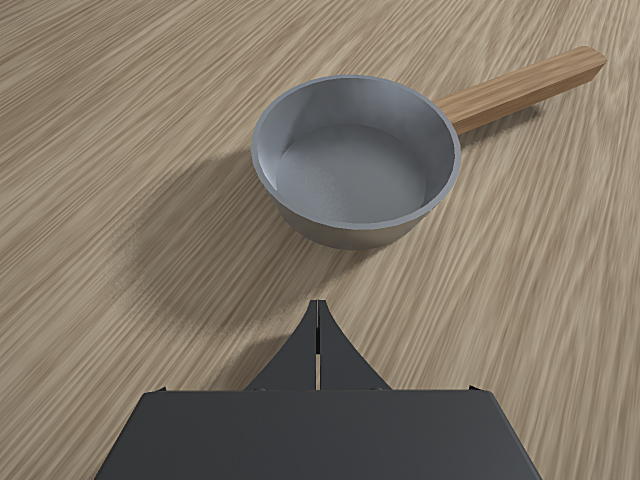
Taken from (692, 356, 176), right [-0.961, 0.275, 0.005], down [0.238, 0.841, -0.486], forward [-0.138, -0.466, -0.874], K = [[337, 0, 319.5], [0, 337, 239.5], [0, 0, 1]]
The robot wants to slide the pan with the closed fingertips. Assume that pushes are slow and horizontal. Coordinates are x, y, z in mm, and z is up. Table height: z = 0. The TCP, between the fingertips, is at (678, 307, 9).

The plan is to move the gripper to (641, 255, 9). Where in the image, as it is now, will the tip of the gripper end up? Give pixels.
(354, 213)

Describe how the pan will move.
It slides along with almost no turn.
